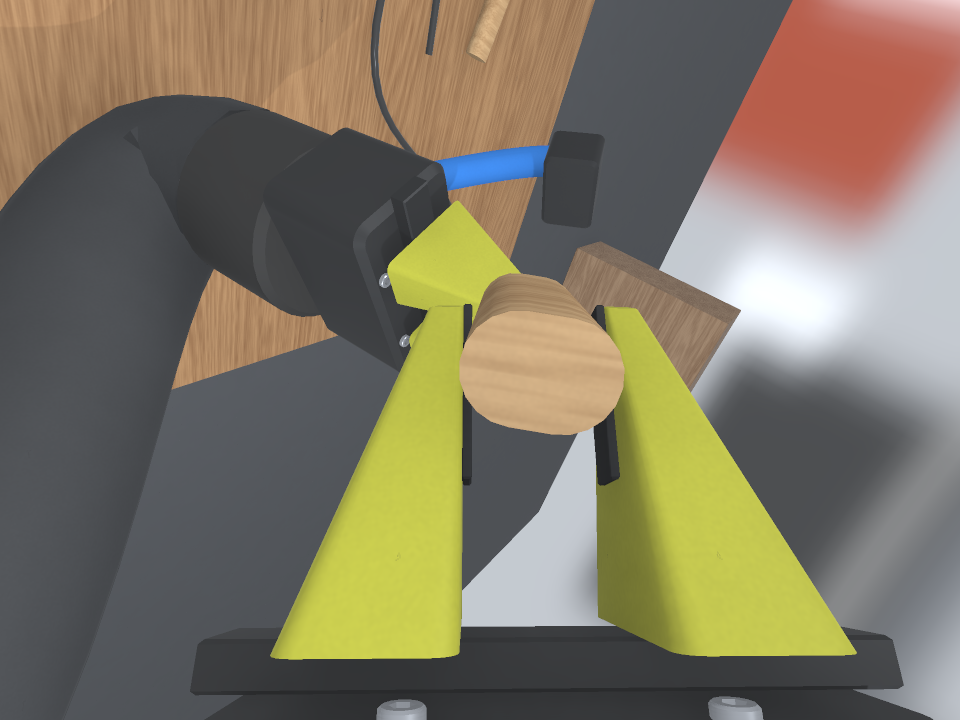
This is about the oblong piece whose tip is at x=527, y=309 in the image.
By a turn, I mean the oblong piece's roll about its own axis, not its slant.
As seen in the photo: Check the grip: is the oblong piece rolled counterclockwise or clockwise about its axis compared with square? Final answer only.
clockwise
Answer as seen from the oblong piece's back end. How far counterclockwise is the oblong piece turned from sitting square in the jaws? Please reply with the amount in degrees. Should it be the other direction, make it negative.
-8
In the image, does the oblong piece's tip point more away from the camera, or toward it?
away
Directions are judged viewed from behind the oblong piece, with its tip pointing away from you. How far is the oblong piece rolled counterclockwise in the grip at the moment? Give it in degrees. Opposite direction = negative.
-8
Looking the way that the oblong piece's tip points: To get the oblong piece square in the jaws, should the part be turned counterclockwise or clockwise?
counterclockwise
